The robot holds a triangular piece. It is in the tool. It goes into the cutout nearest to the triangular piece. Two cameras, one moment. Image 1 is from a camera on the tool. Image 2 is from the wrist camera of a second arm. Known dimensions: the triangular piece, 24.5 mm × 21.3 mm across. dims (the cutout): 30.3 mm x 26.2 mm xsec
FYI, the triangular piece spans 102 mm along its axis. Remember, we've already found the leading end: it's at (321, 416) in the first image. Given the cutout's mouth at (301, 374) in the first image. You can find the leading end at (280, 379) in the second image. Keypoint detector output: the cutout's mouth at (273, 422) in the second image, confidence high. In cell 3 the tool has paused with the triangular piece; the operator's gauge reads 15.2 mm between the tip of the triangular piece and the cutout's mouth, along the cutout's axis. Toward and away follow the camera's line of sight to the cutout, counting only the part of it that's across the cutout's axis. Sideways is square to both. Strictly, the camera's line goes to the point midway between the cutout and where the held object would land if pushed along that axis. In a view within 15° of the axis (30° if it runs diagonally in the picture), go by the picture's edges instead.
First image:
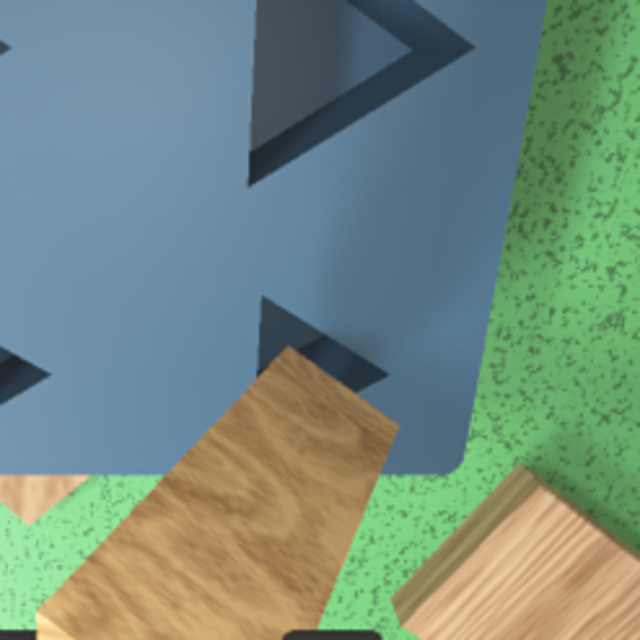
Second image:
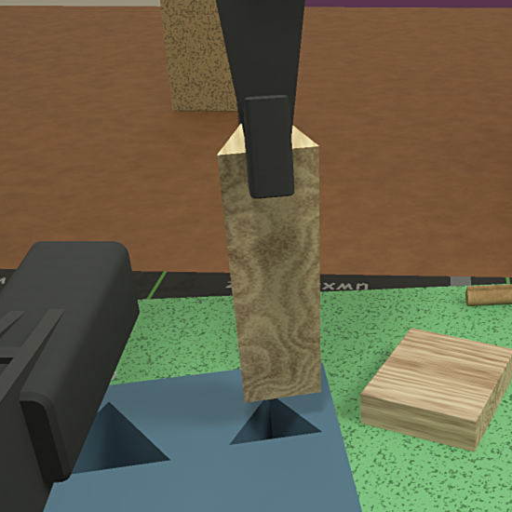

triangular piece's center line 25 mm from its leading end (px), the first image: (291, 462)
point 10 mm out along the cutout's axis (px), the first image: (308, 390)
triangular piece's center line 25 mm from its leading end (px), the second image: (277, 330)
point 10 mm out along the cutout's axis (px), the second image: (271, 397)
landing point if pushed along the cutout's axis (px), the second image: (283, 417)
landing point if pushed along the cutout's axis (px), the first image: (309, 391)
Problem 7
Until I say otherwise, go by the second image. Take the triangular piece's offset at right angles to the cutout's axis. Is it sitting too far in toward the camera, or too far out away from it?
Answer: Too far out away from it
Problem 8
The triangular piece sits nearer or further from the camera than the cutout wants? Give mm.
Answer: Further, 2 mm.
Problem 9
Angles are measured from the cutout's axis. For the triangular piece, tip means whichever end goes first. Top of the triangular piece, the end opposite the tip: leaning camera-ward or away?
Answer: Camera-ward
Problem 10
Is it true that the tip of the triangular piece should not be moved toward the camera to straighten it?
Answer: No
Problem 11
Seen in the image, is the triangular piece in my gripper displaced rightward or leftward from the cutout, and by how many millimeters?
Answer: Rightward, 3 mm
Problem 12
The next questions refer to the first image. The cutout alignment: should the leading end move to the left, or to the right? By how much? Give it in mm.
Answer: 0 mm
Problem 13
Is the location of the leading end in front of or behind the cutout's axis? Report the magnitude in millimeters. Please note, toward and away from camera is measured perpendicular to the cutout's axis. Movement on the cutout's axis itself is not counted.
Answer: behind, 4 mm
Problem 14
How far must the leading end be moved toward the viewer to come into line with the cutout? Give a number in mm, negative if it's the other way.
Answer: 4
